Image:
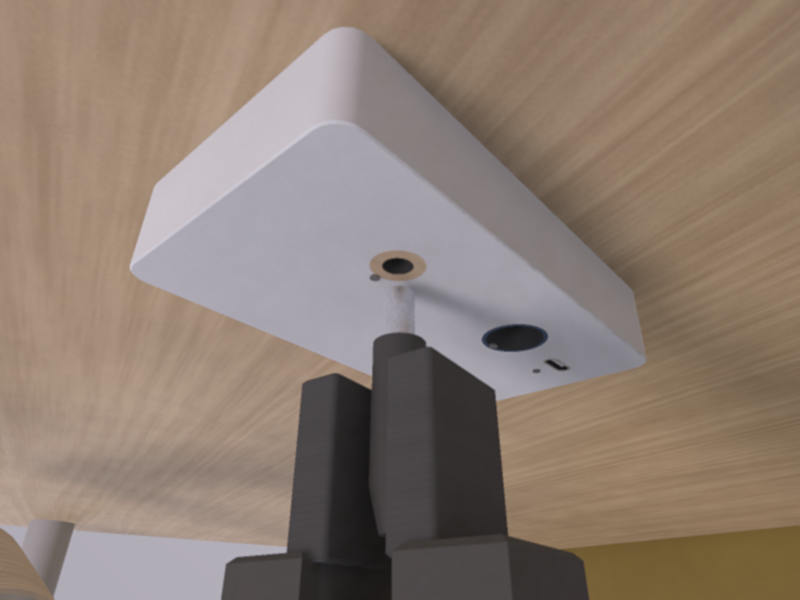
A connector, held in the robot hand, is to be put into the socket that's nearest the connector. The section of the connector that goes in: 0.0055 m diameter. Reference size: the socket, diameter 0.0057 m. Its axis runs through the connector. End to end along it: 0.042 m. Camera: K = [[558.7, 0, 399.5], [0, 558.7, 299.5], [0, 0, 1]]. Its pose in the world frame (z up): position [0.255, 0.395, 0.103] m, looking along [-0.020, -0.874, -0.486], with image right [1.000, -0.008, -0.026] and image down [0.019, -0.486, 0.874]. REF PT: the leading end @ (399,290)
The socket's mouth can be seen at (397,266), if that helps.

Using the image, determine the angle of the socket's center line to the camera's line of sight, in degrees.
57

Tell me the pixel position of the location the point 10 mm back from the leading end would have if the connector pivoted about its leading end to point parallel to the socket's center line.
(398,339)

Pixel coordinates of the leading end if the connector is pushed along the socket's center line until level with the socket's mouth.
(399,282)

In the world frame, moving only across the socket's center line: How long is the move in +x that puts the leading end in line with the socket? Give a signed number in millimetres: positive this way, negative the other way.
-0.3

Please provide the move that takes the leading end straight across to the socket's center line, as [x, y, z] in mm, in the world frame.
[-0.3, 5.7, 0.0]

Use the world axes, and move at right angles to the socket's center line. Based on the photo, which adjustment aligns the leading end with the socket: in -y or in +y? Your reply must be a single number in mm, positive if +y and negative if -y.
5.7

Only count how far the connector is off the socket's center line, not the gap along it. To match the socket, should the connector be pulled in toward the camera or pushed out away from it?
Pulled in

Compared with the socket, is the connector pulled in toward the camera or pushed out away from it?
Pushed out

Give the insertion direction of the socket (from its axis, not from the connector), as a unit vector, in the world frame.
[0.00, 0.00, -1.00]

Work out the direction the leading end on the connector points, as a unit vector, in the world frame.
[-0.03, -0.02, -1.00]
